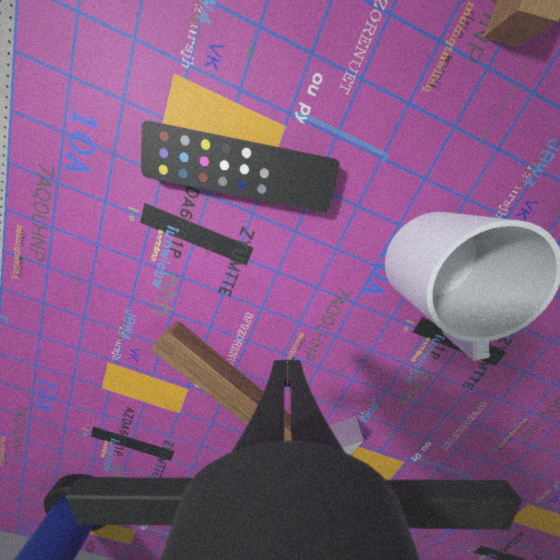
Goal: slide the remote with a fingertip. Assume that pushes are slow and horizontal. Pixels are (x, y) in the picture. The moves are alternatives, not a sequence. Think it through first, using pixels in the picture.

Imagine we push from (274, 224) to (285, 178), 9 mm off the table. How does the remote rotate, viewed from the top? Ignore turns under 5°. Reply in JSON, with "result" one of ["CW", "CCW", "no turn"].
Center of mass: (241, 169)
Looking along the push, its line passes 37 mm right of the center of mass.
Pushing on the right turns it counterclockwise.
Answer: {"result": "CCW"}

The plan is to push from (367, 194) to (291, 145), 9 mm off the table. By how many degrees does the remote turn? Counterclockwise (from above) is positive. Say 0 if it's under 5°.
Center of mass: (241, 169)
Looking along the push, its line passes 35 mm right of the center of mass.
Pushing on the right turns it counterclockwise.
Answer: 15

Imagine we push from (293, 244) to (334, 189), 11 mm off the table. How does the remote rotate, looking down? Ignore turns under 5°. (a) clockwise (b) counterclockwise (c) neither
Center of mass: (241, 169)
Looking along the push, its line passes 72 mm right of the center of mass.
Pushing on the right turns it counterclockwise.
Answer: b

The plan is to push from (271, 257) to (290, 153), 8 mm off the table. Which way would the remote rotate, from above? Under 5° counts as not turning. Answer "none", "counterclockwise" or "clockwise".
Center of mass: (241, 169)
Looking along the push, its line passes 38 mm right of the center of mass.
Pushing on the right turns it counterclockwise.
Answer: counterclockwise

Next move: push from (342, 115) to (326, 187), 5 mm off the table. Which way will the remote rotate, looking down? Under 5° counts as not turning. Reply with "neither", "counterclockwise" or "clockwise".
Center of mass: (241, 169)
Looking along the push, its line passes 73 mm left of the center of mass.
Pushing on the left turns it clockwise.
Answer: clockwise
